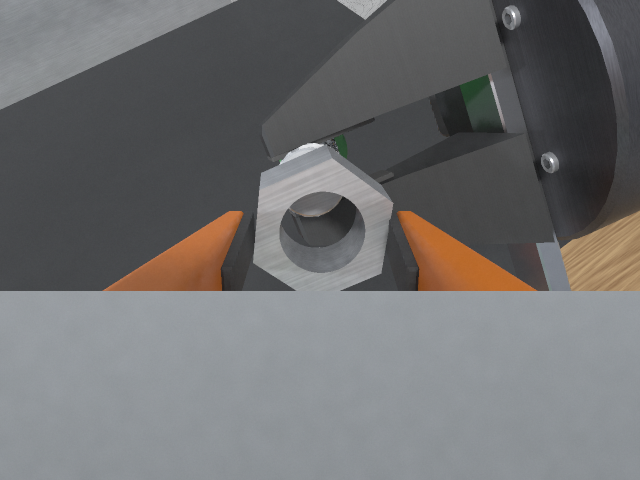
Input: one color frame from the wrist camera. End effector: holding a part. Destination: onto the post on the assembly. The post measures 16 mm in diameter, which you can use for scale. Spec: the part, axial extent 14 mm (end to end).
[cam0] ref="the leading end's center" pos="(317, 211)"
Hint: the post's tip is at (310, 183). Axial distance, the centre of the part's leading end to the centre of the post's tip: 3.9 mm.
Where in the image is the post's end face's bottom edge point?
(311, 215)

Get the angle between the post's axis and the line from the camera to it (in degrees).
10

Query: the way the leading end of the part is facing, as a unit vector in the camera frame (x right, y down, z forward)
[-0.07, -0.35, 0.93]

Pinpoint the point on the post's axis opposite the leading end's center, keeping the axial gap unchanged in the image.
(310, 186)

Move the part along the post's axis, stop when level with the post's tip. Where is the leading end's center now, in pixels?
(317, 207)

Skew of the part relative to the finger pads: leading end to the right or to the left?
Left

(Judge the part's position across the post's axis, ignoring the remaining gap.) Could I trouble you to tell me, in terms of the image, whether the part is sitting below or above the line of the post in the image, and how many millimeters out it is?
Below, 6 mm

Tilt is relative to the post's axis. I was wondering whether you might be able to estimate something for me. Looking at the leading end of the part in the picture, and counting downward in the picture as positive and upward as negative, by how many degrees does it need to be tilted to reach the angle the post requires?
+5°

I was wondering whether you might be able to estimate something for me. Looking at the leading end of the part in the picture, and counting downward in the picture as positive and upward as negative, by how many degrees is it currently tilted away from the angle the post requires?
-5°
